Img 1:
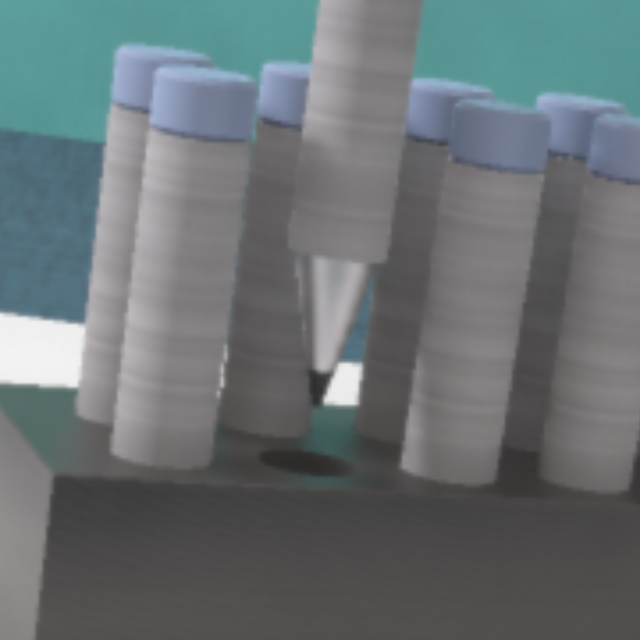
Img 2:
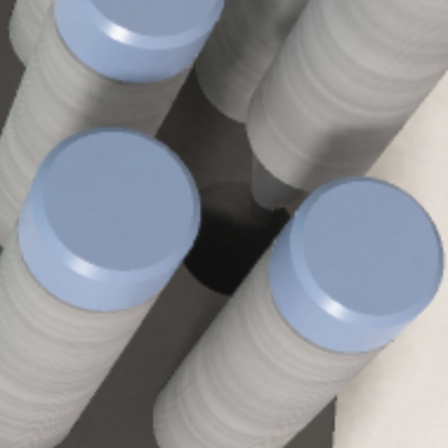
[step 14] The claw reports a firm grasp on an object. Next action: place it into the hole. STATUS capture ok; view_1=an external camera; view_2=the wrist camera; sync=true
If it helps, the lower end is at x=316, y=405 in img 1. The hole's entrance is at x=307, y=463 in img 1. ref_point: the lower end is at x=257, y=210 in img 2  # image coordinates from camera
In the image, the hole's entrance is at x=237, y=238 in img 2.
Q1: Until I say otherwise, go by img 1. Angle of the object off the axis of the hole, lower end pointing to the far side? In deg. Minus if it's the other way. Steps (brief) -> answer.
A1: If it were straight, the object would be seen about 78° from end-on
It's seen about 78° from end-on
Its tail end leans 78 - 78 = 0°
Answer: 0
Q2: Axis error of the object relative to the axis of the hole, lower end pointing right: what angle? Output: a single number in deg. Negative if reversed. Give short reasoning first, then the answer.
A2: Lower end at x=316, y=405
50 mm back along its center line: x=355, y=118
If it were straight, that would be at x=356, y=119
The difference has a component of 0.8 px left
At about 5.92 px/mm, that's 0.8 / 5.92 = 0.1 mm
Its tail end leans asin(0.1 / 50) = 0° that way
Answer: 0
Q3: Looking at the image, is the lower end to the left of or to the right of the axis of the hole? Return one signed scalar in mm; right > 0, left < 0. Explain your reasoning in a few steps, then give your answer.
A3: Lower end at x=316, y=405, hole at x=307, y=463
Gap along the axis ≈ 10.4 mm
Pushed straight in, it lands at x=308, y=463
Its miss has a component of 0.6 px right
Scale that way ≈ 5.71 px/mm
Offset = 0.6 / 5.71 = 0.1 mm
Answer: 0.1
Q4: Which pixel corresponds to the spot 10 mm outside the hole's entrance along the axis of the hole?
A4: x=315, y=407
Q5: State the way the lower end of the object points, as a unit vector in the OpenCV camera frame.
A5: [-0.14, 0.95, 0.27]
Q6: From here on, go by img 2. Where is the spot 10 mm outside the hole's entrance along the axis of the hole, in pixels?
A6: x=256, y=212
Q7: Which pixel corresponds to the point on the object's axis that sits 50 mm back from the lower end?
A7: x=370, y=45
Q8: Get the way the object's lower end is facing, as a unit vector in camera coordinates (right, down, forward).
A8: [-0.37, 0.39, 0.84]
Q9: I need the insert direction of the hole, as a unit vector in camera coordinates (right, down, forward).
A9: [-0.37, 0.39, 0.84]
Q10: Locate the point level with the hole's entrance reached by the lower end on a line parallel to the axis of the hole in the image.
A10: x=237, y=238
